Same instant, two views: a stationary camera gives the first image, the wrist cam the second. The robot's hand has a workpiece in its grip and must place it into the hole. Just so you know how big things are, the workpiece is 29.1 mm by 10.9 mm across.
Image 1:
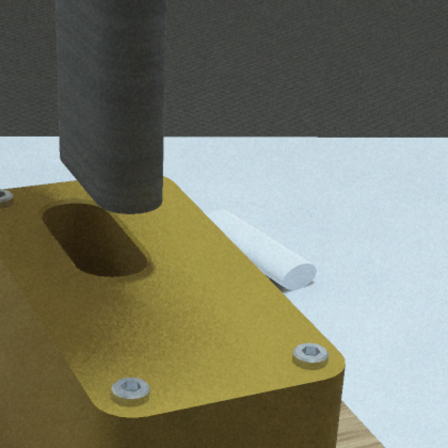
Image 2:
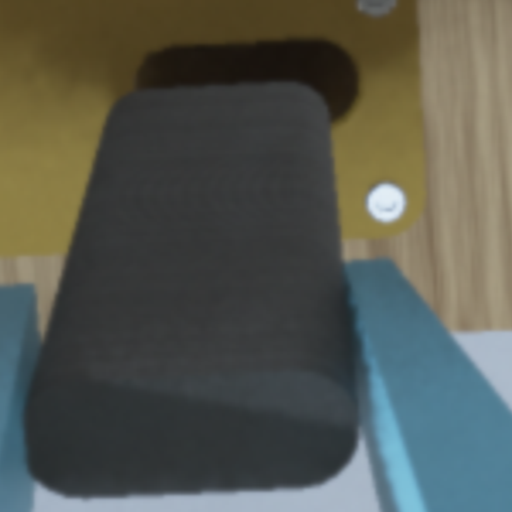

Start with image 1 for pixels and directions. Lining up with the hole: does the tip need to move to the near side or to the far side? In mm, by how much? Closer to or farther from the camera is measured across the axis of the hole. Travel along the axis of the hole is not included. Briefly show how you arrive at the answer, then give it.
Image 1: tip at (109, 178), hole at (93, 235)
Image 2: tip at (216, 126), hole at (245, 88)
Let g be the gap along the axis, d the offset away from image 1's camera, and s the offset to the right in image 1
s ≈ 2.8 mm
In image 1 it looks 9.5 mm out along the axis: 0.9 g + 0.44 d = 9.5
In image 2 it looks -3.4 mm across the axis (right is positive): 0.97 d - 0.23 s = -3.4
Solving: g = 11.9 mm, d = -2.8 mm
Final answer: 2.8 mm to the far side
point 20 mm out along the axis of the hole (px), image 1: (92, 126)
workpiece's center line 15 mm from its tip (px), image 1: (109, 91)
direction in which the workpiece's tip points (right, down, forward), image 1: [-0.07, 0.84, 0.53]
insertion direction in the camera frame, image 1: [-0.07, 0.84, 0.53]
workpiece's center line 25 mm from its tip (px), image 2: (211, 185)
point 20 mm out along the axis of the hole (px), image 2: (243, 129)
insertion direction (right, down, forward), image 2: [0.03, -0.25, 0.97]
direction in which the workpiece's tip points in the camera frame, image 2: [0.03, -0.25, 0.97]
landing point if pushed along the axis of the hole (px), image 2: (219, 101)
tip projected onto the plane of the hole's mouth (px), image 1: (109, 243)
